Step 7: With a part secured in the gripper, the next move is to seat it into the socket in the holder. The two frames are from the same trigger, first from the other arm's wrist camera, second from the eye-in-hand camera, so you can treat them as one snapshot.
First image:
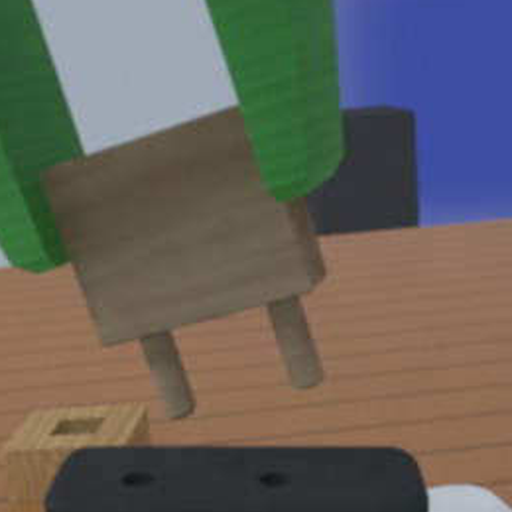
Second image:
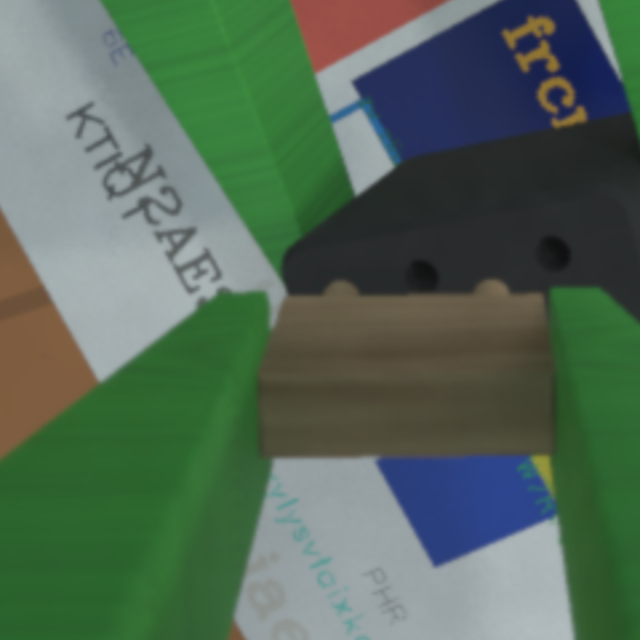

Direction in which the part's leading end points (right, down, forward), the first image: [0.31, 0.93, 0.22]

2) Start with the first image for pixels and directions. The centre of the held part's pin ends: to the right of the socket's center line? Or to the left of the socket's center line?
Right

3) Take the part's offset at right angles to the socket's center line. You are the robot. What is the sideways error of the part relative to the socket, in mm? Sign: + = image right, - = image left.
+4.8 mm
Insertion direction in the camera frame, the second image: [0.29, -0.17, 0.94]

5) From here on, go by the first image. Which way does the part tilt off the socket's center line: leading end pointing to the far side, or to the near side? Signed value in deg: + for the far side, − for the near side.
-4

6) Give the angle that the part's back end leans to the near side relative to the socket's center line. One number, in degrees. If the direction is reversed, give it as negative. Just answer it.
-4
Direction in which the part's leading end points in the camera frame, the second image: [-0.02, -0.15, 0.99]
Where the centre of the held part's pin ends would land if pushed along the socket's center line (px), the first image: (245, 482)
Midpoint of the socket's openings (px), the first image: (206, 479)
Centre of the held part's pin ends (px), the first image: (245, 400)

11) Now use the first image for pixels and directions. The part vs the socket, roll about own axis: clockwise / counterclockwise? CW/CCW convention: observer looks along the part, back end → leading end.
Clockwise
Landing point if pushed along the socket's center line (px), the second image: (446, 265)
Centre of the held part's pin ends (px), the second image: (416, 295)

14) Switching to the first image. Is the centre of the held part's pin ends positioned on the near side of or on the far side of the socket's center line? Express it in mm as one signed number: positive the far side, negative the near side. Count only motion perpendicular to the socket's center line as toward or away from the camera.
-1.1

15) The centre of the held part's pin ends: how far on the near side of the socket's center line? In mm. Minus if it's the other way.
1.1
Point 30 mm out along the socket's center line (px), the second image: (397, 363)
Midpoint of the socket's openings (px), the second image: (486, 265)
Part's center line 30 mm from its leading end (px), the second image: (408, 403)
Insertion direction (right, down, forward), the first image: [0.00, 0.96, 0.28]
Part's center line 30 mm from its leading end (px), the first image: (162, 158)
